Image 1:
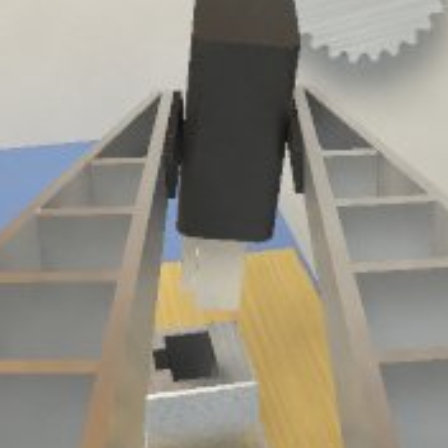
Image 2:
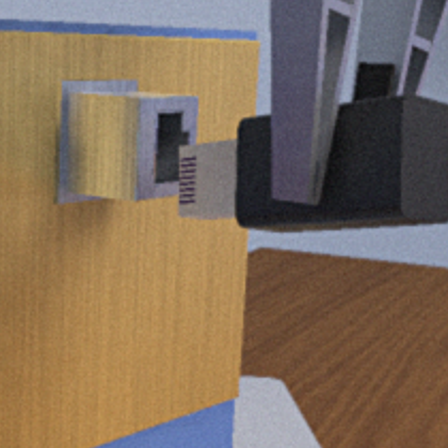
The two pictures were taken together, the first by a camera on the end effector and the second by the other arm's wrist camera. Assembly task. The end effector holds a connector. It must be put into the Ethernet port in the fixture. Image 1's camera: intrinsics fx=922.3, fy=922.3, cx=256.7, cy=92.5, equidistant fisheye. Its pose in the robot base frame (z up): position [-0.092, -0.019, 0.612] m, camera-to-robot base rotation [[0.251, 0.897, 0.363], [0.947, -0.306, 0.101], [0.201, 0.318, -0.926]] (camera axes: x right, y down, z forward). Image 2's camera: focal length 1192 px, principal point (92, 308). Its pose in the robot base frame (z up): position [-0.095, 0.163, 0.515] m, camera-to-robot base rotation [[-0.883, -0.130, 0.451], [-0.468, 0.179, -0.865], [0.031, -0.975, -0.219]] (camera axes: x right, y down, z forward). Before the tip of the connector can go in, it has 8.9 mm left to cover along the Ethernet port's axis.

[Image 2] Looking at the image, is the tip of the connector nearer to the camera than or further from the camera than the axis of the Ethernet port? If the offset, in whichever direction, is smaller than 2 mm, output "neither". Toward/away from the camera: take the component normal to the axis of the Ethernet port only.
nearer

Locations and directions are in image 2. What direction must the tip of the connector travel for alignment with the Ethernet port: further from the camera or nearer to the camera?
further

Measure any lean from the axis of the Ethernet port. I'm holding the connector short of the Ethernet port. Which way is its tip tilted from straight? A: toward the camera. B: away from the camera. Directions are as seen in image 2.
B

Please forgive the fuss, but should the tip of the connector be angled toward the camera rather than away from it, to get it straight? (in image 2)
Yes

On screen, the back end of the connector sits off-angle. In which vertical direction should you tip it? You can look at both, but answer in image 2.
Down

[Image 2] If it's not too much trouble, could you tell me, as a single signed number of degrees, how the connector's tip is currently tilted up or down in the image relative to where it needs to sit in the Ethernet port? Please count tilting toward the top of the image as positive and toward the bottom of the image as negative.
-10°

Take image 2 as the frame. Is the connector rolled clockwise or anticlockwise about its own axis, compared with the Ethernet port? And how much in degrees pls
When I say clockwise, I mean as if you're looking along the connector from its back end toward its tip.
10° clockwise

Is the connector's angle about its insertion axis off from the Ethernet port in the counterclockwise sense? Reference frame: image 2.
No.
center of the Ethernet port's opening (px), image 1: (191, 355)
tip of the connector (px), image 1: (215, 285)
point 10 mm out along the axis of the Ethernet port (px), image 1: (187, 300)
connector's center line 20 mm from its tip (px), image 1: (227, 177)
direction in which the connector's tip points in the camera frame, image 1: [-0.11, 0.87, 0.47]
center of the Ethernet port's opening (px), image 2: (168, 147)
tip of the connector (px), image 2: (191, 183)
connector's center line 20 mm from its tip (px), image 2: (286, 174)
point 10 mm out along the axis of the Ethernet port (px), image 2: (215, 152)
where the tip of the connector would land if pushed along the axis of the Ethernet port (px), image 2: (149, 178)
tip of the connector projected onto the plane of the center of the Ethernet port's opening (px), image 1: (218, 333)

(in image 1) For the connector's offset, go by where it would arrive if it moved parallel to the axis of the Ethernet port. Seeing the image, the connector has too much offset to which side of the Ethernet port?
The right

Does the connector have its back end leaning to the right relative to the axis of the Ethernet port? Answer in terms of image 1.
yes

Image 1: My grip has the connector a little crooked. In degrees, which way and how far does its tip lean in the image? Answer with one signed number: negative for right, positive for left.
7°
